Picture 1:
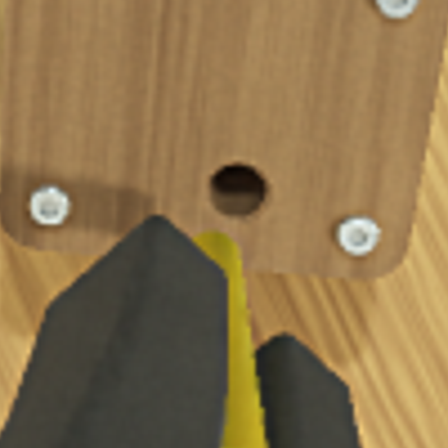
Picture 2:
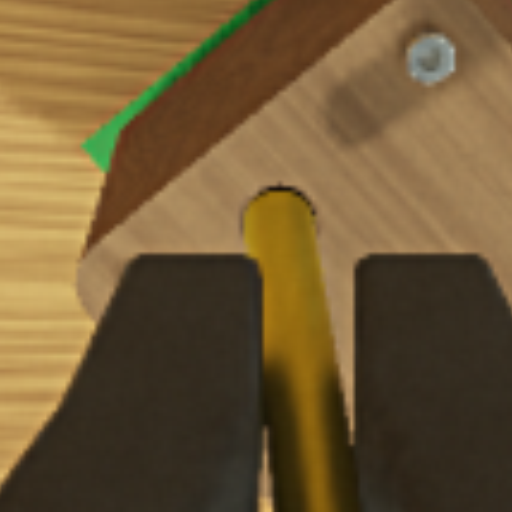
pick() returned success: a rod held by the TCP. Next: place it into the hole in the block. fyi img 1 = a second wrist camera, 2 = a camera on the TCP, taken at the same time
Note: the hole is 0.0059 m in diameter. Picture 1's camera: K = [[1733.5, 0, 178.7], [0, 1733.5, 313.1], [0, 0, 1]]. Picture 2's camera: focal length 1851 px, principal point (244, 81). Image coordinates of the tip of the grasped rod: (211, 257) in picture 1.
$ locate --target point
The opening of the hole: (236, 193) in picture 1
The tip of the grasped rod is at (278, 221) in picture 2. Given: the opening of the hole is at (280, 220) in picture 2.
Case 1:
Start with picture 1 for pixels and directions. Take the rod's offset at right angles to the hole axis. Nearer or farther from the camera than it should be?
farther
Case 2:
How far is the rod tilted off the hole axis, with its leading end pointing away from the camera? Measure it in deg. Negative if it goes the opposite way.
8
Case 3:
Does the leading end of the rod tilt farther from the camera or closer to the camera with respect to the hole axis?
Farther
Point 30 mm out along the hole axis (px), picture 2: (275, 378)
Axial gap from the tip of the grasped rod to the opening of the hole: 9.3 mm
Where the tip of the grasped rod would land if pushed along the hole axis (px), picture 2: (279, 181)
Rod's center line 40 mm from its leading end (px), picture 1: (227, 435)
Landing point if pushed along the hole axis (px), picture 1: (212, 215)
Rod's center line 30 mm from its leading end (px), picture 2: (308, 441)
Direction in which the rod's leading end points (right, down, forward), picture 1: [-0.01, -0.37, 0.93]
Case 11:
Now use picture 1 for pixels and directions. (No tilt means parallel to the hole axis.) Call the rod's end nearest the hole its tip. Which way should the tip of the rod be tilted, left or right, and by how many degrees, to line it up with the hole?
Right, 2 degrees
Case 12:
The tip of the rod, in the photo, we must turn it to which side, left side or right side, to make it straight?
right
